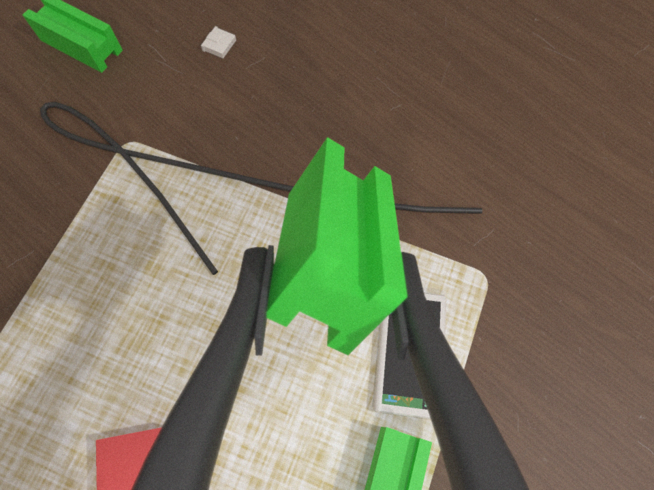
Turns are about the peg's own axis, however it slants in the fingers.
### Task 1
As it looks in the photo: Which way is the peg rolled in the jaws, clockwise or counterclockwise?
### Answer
Clockwise

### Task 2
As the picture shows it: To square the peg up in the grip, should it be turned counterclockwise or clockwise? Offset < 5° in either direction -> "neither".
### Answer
Counterclockwise

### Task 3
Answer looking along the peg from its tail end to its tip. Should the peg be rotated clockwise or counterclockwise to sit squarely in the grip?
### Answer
Counterclockwise
